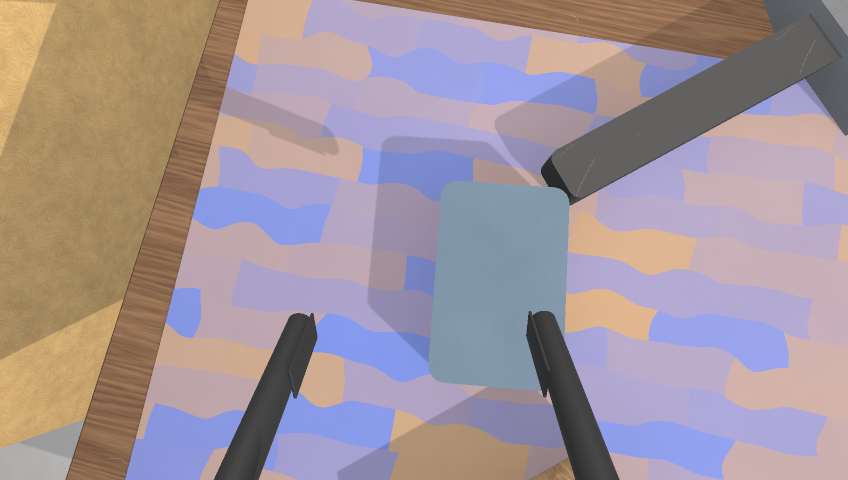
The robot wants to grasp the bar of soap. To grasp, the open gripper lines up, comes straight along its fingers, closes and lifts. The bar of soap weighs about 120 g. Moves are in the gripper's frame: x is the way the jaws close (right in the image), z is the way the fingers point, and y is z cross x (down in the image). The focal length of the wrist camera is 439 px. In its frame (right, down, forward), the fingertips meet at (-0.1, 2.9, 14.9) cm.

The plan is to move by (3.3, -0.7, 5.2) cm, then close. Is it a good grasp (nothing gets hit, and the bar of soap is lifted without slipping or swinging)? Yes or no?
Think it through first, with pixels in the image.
Open fingertips: (415, 236) and (582, 233)
Their height above the table: 4.0 cm
Way in: clear.
Between the pads: nothing. They close 1.2 cm short of it.
Answer: No

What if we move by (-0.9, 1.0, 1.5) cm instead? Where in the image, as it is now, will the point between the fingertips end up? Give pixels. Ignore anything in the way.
(398, 320)

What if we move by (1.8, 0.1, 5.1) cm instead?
(463, 252)

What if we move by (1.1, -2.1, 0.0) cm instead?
(451, 271)

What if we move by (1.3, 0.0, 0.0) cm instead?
(459, 324)

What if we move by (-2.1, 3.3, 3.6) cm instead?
(378, 332)

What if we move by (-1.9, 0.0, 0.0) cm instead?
(365, 324)
